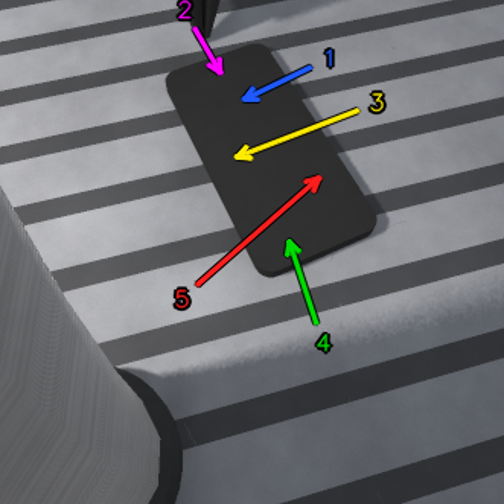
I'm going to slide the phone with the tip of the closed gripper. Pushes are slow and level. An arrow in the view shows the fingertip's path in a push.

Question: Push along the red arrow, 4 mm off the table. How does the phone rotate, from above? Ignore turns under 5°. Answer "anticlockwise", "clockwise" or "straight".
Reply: anticlockwise
